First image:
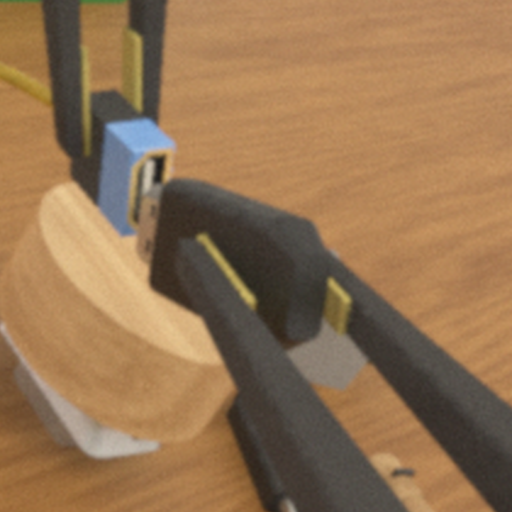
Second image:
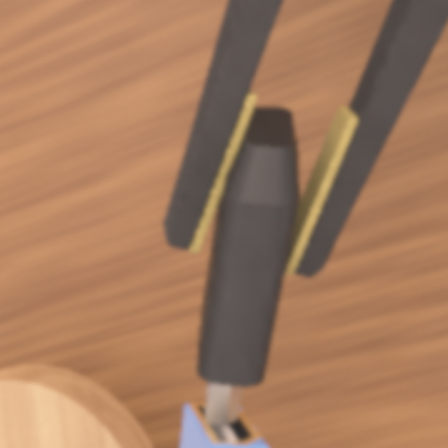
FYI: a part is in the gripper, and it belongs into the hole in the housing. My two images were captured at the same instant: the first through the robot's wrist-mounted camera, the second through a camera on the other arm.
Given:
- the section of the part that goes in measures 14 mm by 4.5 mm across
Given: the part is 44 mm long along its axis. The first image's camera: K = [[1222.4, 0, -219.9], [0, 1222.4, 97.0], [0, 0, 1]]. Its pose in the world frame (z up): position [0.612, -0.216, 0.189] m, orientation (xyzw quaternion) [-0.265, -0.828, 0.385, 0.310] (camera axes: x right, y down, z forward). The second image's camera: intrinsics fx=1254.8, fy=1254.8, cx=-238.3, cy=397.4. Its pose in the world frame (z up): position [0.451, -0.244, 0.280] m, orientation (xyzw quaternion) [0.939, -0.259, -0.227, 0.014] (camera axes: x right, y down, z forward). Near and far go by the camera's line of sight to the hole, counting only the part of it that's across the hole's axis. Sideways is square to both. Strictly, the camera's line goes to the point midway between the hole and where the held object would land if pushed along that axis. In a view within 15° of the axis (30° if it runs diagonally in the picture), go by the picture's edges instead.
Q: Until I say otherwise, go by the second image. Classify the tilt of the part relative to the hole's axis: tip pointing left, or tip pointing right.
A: Left
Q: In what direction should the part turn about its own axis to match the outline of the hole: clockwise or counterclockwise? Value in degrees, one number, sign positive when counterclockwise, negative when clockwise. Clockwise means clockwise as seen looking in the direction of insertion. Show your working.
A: Across its tip, its midline runs from (206, 396) to (238, 400)
Matched to the hole, that would run from (206, 398) to (237, 398)
So it's rolled about 12° clockwise
Answer: 12
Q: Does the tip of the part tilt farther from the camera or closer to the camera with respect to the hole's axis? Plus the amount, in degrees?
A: Farther, 17°
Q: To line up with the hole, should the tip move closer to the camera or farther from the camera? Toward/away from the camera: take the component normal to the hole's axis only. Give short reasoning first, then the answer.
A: The second image: tip at (222, 398), hole at (225, 423)
The first image: tip at (149, 223), hole at (148, 192)
Let g be the gap along the axis, d the offset away from the second image's camera, and s the offset to the right in the second image
s ≈ -0.9 mm
In the second image it looks 3.7 mm out along the axis: 0.94 g + 0.34 d = 3.7
In the first image it looks -3.5 mm across the axis (right is positive): -0.83 d - 0.56 s = -3.5
Solving: g = 2.2 mm, d = 4.8 mm
Answer: Closer
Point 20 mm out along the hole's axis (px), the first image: (207, 254)
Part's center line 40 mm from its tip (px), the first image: (291, 289)
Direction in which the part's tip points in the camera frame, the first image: [-0.21, -0.13, 0.97]
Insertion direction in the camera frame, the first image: [-0.20, -0.42, 0.88]
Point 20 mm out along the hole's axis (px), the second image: (241, 291)
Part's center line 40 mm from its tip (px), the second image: (264, 153)
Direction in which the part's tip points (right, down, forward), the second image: [0.08, 0.80, 0.60]
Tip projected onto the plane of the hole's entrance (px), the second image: (220, 412)
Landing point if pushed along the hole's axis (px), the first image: (144, 216)
